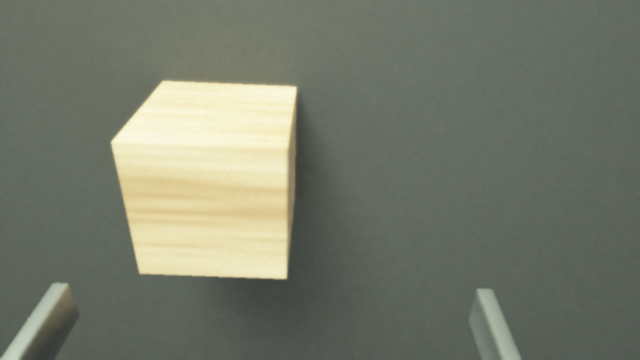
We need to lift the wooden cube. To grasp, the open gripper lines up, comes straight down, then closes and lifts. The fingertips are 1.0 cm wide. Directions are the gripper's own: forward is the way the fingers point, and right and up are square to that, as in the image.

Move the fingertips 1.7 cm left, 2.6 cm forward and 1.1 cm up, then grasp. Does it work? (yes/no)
yes

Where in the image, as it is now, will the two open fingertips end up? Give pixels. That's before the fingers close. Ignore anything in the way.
(41, 189) and (382, 194)
